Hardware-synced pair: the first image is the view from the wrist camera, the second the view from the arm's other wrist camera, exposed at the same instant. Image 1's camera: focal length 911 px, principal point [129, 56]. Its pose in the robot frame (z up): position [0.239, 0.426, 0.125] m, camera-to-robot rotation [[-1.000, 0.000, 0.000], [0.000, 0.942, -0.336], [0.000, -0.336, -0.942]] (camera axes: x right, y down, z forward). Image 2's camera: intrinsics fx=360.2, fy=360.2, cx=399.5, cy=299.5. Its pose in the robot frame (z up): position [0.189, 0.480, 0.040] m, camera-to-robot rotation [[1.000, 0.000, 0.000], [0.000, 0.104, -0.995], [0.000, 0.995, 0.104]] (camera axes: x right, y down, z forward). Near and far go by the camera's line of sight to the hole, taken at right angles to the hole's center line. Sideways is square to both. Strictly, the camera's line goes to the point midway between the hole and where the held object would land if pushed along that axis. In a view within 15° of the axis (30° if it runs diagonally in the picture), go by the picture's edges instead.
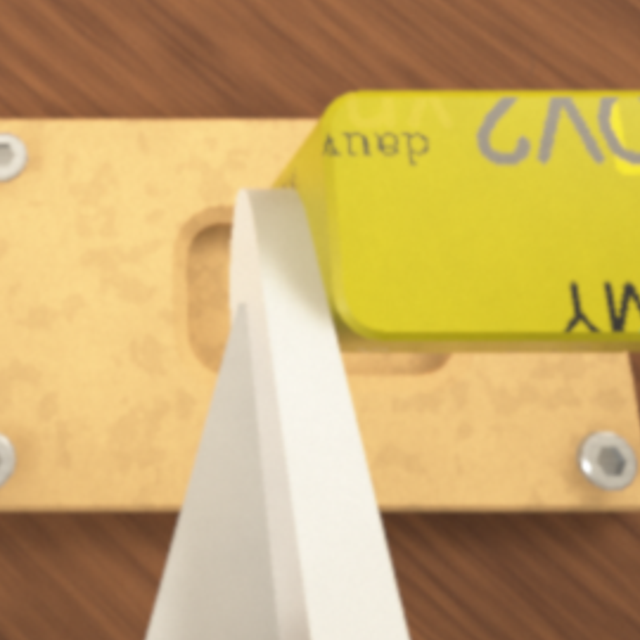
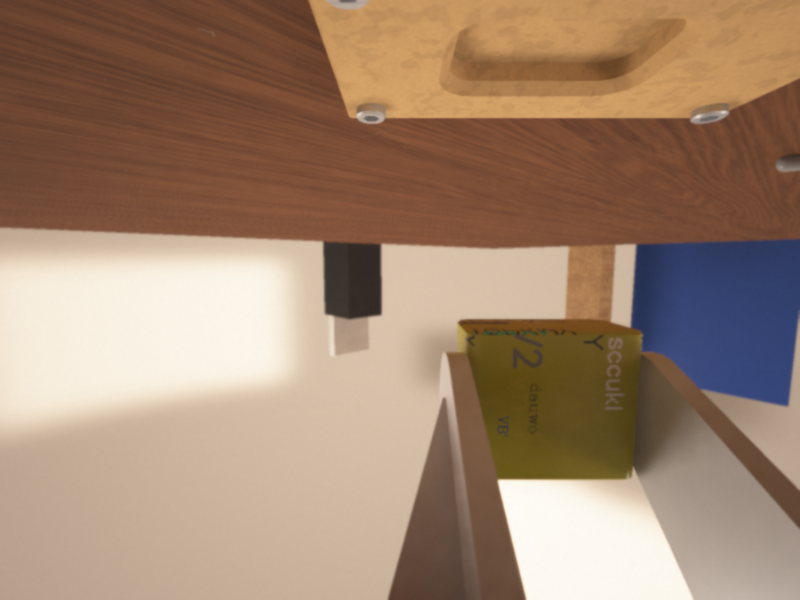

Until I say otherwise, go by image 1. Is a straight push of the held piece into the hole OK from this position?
Yes. It's lined up and straight, so slide it straight in.
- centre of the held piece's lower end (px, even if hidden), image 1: [441, 264]
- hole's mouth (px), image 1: [322, 295]
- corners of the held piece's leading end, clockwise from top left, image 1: [266, 185], [599, 185], [627, 347], [274, 347]
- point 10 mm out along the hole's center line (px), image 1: [339, 287]
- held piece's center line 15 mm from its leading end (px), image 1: [516, 236]
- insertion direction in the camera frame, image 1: [0.00, 0.34, 0.94]
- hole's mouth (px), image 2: [554, 64]
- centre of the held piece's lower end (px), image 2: [542, 324]
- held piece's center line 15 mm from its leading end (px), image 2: [538, 406]
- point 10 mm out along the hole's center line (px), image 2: [552, 127]
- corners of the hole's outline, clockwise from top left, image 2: [463, 28], [703, 28], [621, 91], [446, 91]
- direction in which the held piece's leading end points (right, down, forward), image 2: [0.00, -0.99, -0.10]
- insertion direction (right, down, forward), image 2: [0.00, -0.99, -0.10]
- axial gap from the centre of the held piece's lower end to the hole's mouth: 43.8 mm
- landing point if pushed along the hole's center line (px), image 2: [553, 60]
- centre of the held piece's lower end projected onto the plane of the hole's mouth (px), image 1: [329, 306]
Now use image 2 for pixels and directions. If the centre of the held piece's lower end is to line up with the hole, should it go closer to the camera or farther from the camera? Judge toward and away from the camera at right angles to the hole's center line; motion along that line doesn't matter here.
farther
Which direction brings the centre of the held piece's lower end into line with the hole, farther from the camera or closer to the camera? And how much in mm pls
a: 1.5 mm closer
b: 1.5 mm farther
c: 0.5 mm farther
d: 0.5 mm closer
b
